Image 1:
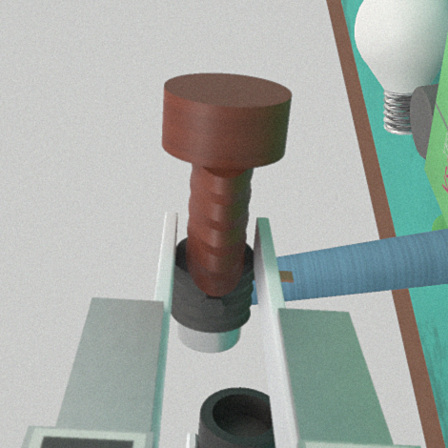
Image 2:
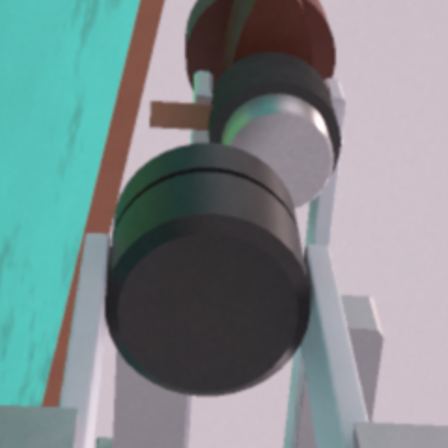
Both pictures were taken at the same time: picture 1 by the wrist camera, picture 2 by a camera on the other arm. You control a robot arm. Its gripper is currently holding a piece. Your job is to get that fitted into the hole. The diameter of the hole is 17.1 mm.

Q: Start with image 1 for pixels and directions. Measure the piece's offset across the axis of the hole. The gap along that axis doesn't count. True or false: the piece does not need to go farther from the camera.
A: False
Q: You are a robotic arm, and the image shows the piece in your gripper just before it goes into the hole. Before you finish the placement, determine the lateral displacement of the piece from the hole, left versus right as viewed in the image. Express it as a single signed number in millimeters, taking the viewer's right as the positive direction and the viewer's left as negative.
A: -11 mm
